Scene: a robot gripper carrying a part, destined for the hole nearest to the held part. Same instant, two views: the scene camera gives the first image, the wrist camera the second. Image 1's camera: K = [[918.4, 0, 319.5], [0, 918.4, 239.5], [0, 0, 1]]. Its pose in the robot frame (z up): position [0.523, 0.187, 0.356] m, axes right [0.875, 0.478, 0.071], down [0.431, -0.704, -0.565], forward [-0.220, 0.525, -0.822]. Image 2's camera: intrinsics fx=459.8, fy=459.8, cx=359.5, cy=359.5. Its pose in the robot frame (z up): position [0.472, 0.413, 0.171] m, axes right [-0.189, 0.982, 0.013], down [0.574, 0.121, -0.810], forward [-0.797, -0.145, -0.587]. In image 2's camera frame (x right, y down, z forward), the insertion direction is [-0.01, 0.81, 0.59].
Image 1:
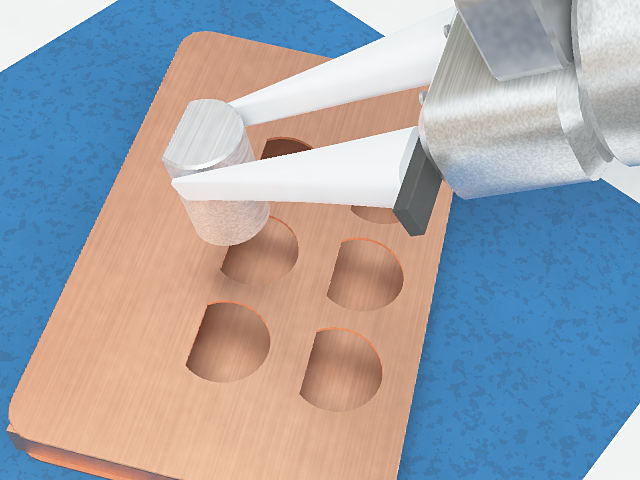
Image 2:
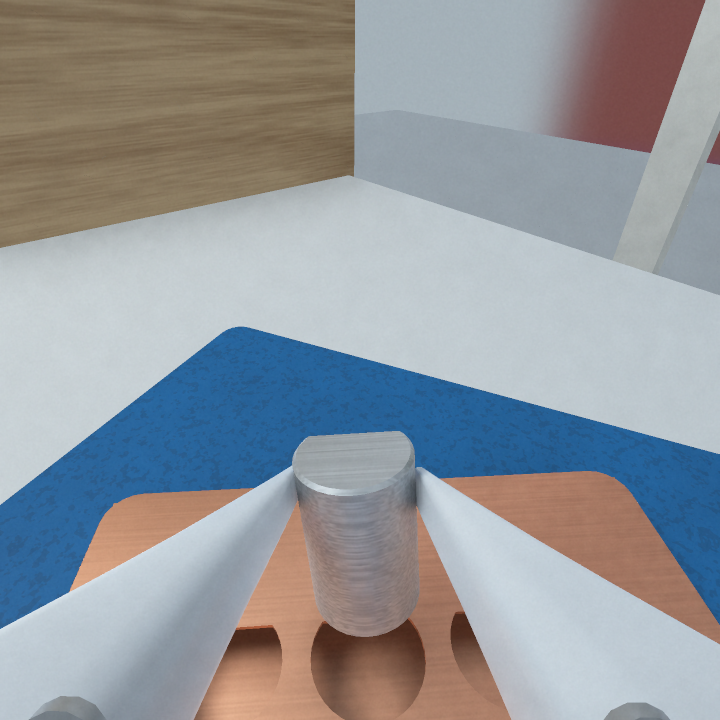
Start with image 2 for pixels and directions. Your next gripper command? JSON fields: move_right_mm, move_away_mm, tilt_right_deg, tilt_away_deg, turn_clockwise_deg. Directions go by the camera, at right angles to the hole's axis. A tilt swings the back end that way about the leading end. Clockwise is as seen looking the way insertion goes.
{"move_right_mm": 1.5, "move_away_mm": -12.0, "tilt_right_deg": 6, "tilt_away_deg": -11, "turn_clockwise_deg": -5}
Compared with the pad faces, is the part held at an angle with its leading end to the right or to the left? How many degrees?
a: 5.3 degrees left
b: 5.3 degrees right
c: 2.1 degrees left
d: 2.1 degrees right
b
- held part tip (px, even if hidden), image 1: [231, 213]
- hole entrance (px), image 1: [255, 248]
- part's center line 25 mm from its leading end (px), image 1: [218, 181]
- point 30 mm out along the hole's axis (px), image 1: [256, 211]
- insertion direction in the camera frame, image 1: [-0.07, 0.57, 0.82]
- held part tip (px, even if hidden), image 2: [367, 588]
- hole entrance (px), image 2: [368, 655]
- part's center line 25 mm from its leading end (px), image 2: [361, 536]
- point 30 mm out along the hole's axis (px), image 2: [370, 615]
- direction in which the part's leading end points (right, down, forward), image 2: [0.08, 0.91, 0.41]
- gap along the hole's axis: 24.0 mm
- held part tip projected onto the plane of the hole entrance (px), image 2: [365, 620]
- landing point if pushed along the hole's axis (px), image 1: [231, 242]
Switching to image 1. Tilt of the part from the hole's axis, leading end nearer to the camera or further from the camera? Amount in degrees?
1.0 degrees further
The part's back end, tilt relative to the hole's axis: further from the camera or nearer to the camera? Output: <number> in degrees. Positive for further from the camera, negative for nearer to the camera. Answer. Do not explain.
-1.0
